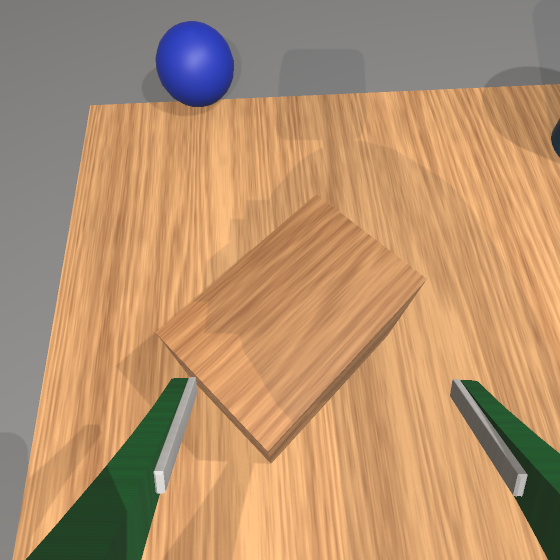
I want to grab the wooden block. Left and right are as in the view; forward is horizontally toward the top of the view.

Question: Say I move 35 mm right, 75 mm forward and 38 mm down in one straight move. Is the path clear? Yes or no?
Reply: Yes
